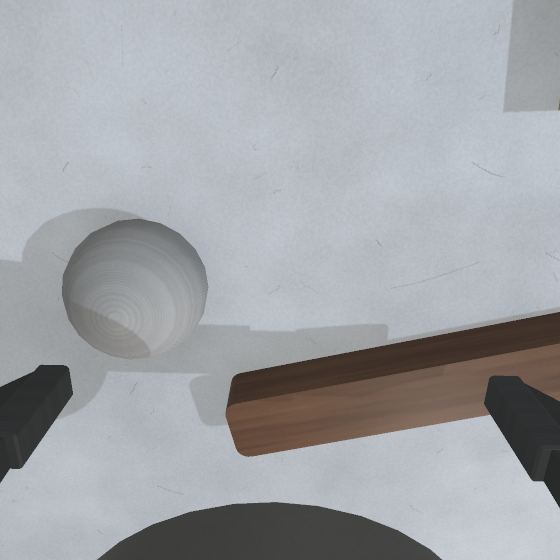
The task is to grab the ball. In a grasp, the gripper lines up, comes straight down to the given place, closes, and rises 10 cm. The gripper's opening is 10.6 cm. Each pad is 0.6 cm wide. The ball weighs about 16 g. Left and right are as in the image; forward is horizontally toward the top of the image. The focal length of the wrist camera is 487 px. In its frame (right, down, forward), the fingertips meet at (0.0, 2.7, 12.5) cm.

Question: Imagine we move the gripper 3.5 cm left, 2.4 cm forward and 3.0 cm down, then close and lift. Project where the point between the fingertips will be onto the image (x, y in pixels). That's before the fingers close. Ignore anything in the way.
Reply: (160, 256)

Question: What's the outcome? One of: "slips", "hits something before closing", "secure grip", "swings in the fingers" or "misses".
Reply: secure grip
